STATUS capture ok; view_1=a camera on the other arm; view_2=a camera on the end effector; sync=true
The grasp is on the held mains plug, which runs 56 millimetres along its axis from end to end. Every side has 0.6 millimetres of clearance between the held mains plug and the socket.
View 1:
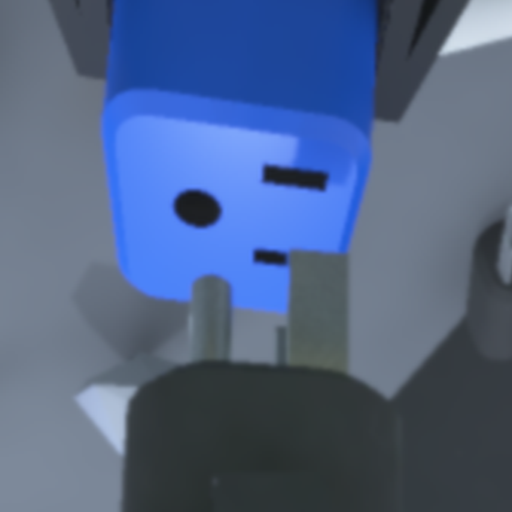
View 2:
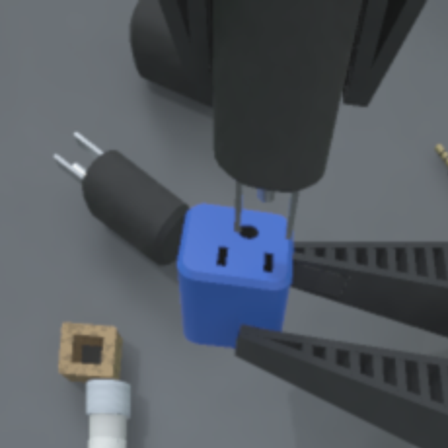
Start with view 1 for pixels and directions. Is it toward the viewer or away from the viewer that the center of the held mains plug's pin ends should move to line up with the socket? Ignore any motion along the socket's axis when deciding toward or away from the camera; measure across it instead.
away

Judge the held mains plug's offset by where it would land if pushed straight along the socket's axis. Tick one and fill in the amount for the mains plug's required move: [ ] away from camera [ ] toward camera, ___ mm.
Away from camera, 3.8 mm

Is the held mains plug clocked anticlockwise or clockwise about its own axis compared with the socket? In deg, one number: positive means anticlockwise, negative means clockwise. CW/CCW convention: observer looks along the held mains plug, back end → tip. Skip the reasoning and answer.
0

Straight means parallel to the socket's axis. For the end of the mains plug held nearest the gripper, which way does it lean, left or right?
right

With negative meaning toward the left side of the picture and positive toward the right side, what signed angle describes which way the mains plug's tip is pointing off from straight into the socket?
-2°

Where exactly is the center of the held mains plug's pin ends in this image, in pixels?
(264, 289)

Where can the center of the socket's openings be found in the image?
(246, 215)

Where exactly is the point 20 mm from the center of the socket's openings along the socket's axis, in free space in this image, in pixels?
(236, 365)

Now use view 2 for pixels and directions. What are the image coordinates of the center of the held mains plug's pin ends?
(264, 213)

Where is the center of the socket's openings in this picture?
(246, 246)

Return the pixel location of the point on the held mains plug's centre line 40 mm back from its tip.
(284, 23)

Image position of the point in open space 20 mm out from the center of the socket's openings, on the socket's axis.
(251, 177)

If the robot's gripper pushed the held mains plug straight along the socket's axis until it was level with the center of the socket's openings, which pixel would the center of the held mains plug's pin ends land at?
(260, 254)

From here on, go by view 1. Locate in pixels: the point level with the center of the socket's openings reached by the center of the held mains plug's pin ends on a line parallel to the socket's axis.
(270, 192)
